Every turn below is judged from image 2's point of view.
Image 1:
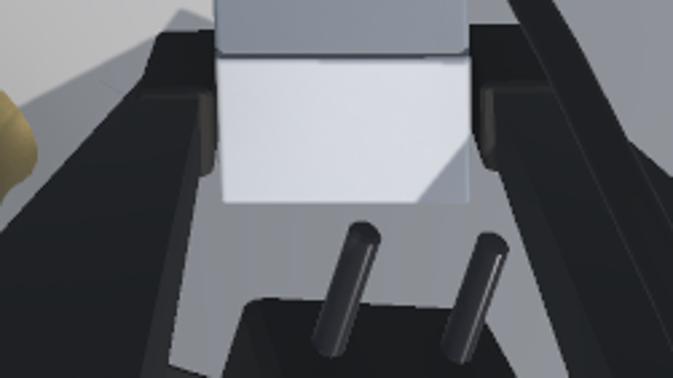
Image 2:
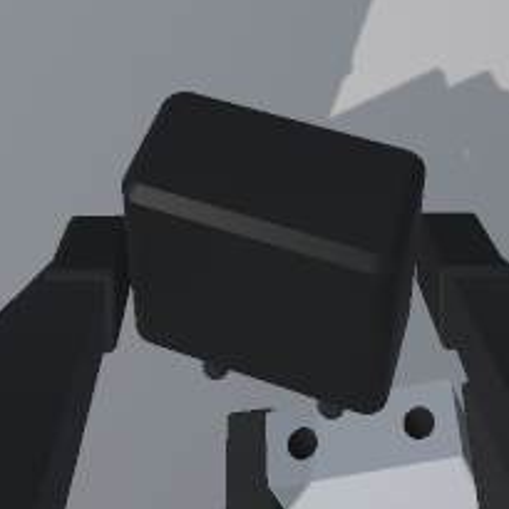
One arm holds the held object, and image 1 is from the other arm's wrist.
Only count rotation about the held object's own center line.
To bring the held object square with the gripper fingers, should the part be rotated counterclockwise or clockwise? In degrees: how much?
20.0° counterclockwise
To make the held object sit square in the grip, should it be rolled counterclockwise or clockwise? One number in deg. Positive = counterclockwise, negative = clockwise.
20.0
